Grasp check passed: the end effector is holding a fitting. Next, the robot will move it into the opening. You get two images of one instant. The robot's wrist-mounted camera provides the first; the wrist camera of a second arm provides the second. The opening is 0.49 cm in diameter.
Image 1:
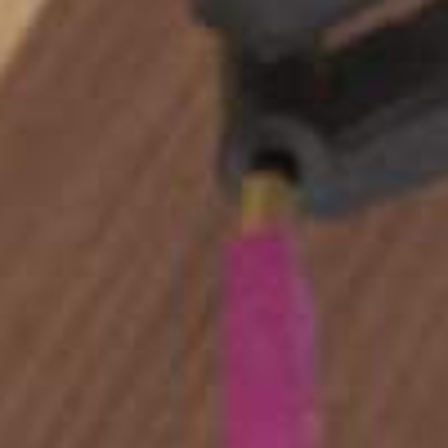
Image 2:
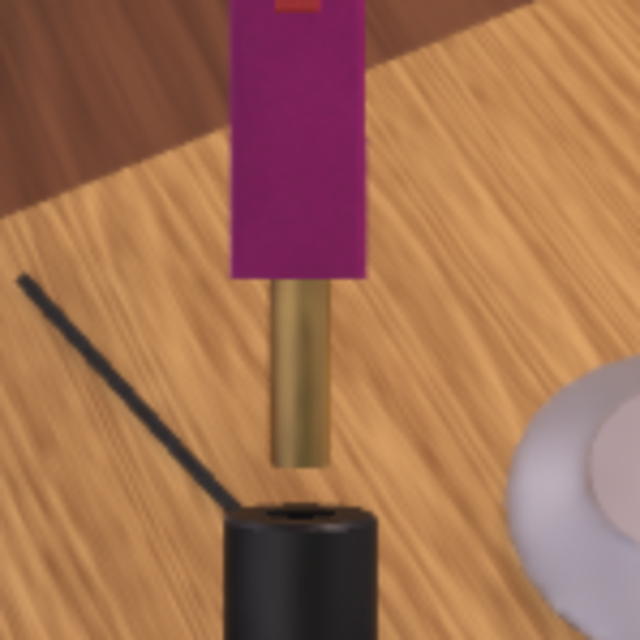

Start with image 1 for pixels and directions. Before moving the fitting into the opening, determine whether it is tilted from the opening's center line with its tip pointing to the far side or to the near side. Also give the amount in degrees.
0°
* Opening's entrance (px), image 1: (276, 169)
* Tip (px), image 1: (267, 191)
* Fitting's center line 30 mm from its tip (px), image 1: (272, 406)
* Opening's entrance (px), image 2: (300, 513)
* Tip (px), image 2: (300, 465)
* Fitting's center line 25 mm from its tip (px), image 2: (297, 107)
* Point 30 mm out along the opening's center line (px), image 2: (300, 80)
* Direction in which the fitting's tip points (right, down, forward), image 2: [0.01, 1.00, -0.05]
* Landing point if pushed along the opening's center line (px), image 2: (300, 511)
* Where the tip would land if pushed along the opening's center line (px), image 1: (266, 172)

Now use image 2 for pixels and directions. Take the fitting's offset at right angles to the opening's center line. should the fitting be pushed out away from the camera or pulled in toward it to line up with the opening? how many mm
pulled in toward the camera, 0.9 mm
